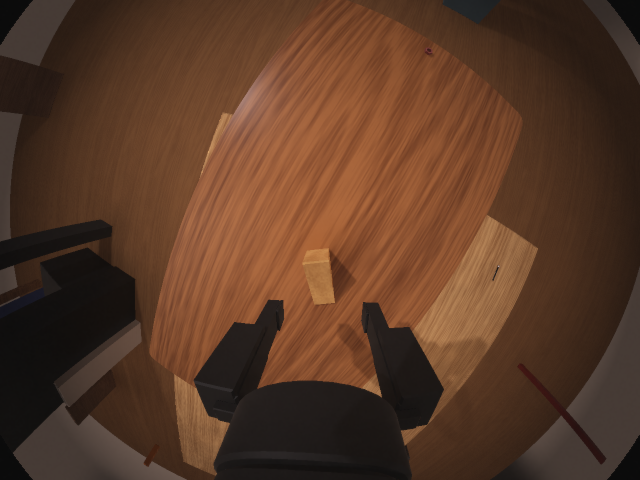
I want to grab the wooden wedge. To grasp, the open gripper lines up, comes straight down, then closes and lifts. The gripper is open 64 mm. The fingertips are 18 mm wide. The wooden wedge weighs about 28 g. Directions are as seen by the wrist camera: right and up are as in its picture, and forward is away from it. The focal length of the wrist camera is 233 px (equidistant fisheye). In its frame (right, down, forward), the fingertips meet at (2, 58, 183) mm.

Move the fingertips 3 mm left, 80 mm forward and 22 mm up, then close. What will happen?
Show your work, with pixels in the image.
Open fingertips: (291, 270) and (347, 272)
Their height above the table: 11 mm
Way in: clear.
The fingers overlap it by 31 mm from their tips.
Width at the pads: 27 mm
Once gripped, the pads press on it head-on.
Weight: about 28 g
Center of mass: (319, 273), 1 mm horizontally from the middle of where it's gripped
The pads can hold that.
Answer: It's held firmly, and lifts cleanly.

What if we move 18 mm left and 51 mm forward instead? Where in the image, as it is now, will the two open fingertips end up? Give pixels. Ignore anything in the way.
(273, 294) and (335, 296)

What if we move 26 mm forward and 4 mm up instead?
(287, 297) and (357, 299)

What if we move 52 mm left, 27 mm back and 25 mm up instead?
(209, 282) and (293, 288)

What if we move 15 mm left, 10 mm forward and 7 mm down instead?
(269, 313) and (342, 316)
